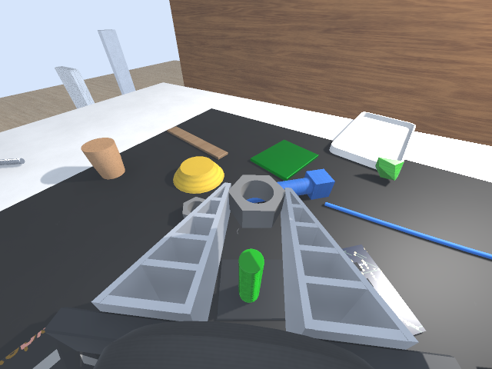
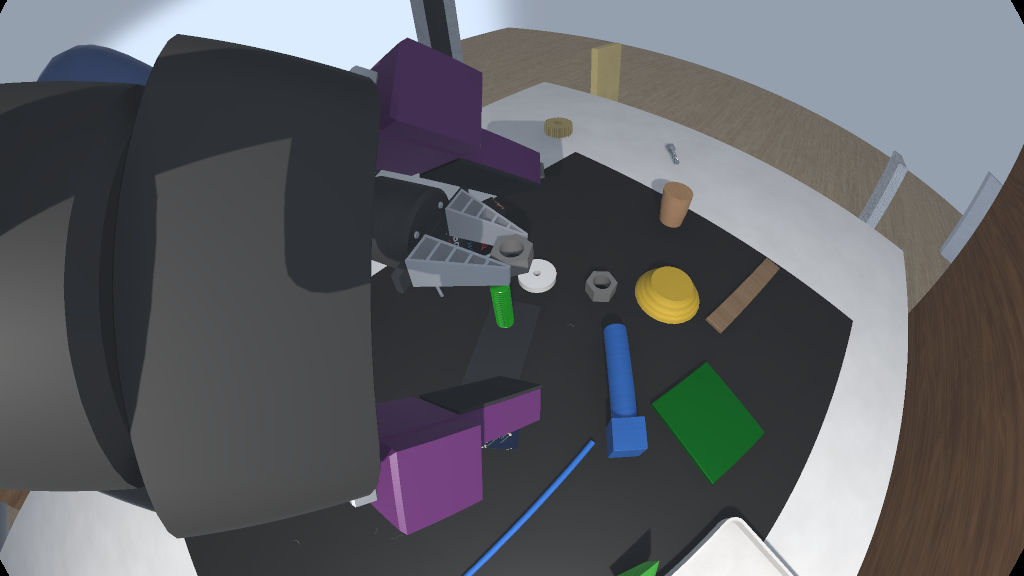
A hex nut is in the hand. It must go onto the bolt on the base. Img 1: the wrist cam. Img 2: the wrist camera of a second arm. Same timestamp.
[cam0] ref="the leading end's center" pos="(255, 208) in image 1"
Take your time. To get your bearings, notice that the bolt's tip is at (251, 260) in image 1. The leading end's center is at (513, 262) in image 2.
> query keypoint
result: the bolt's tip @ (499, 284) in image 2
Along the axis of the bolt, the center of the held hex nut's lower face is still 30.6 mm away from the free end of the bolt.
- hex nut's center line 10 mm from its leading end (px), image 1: (256, 196)
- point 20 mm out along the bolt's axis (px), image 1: (252, 241)
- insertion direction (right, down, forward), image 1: [-0.02, 0.75, 0.66]
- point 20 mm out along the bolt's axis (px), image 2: (496, 267)
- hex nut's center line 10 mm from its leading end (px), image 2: (512, 252)
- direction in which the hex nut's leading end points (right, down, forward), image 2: [0.09, 0.63, 0.77]
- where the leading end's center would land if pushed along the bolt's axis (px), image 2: (516, 289)
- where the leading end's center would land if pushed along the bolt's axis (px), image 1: (253, 239)
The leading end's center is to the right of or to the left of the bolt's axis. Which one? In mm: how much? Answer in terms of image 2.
right, 12.2 mm
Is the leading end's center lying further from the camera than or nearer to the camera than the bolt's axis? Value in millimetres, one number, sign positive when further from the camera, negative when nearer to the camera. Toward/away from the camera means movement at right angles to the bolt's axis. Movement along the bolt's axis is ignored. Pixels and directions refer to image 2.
-6.8
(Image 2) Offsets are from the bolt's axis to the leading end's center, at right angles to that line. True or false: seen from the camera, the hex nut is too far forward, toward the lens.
True
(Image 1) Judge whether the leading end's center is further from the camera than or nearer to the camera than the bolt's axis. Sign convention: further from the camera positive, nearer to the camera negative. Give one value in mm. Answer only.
14.0
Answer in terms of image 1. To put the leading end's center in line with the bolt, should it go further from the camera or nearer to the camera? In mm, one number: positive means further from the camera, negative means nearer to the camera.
-14.0
